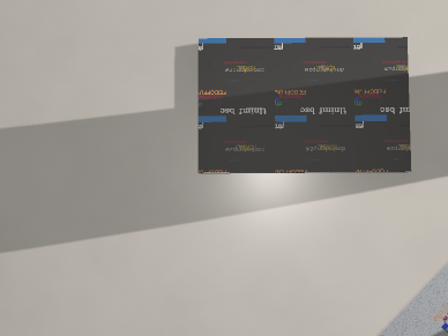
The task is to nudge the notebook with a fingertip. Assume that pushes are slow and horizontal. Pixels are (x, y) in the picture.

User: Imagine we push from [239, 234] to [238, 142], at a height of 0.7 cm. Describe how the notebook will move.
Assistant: It slides, and turns clockwise by about 15° (seen from above).
